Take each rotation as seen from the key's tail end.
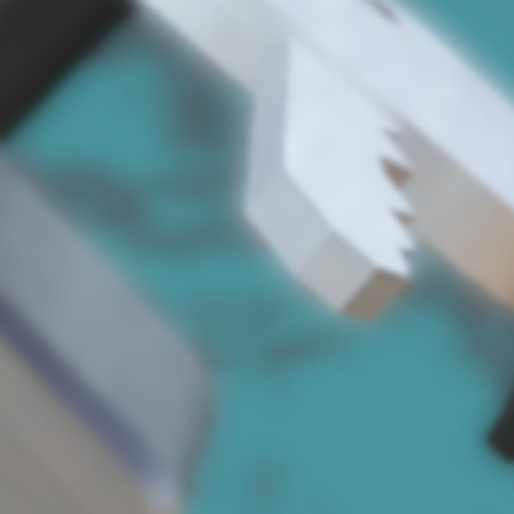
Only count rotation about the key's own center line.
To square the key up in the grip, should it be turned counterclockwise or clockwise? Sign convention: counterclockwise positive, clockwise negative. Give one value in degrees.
5
